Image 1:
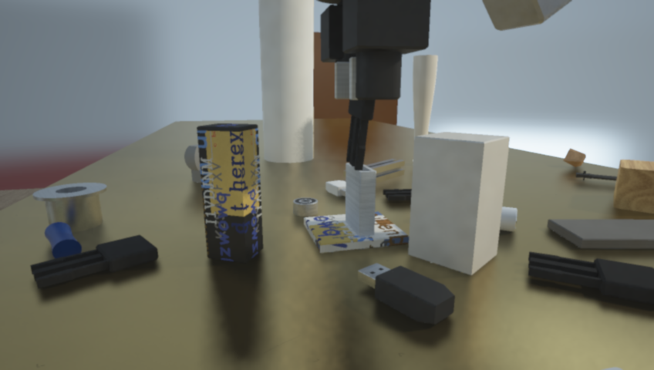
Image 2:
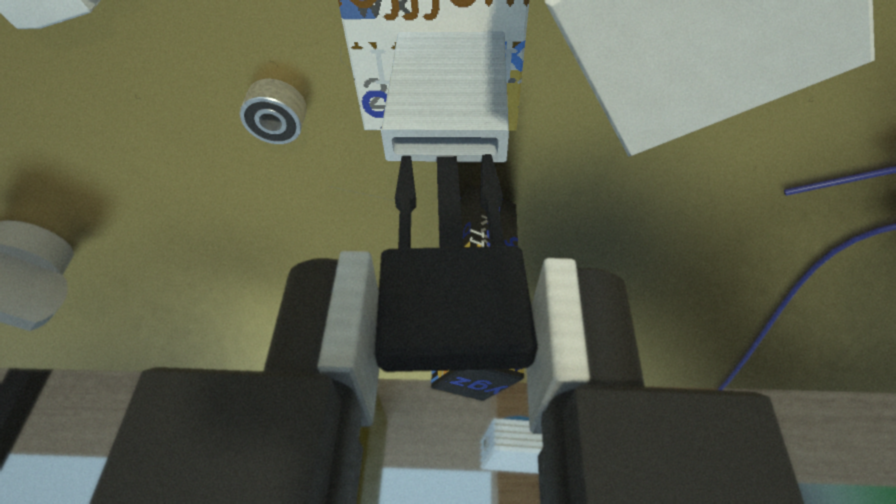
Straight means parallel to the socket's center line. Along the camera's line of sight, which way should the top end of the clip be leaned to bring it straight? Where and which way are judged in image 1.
Away from the camera

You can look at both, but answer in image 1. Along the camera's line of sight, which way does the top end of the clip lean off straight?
Toward the camera

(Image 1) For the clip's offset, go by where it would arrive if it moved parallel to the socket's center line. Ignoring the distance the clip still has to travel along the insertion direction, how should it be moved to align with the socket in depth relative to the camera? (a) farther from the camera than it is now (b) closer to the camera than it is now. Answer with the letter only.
a

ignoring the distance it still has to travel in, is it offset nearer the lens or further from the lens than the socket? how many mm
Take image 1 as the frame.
nearer the lens, 1 mm

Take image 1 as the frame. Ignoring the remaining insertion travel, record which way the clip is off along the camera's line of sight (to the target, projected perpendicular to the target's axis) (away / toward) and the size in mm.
Toward, 1 mm

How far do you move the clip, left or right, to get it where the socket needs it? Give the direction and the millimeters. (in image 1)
4 mm right

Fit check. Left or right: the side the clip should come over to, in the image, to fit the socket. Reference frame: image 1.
Right

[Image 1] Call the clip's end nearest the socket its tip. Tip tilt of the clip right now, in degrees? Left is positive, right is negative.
+6°

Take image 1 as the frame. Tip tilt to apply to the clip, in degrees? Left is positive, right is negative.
-6°

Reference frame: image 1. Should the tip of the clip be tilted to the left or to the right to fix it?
The tip should be tilted to the right.
